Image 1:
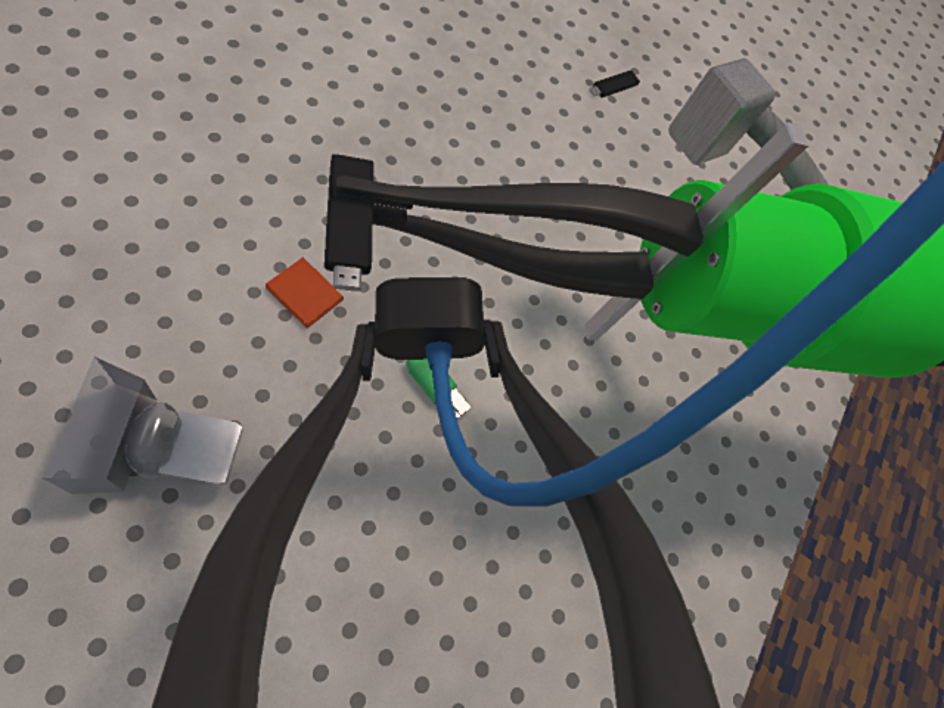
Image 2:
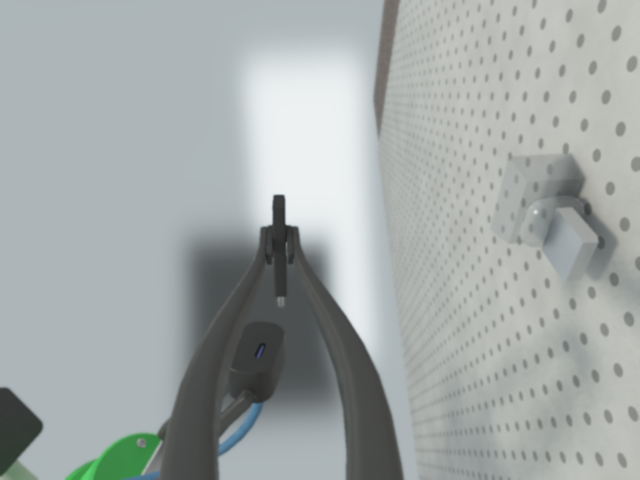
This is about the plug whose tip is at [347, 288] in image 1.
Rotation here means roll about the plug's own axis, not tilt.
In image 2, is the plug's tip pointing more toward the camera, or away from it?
away

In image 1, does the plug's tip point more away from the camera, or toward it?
toward
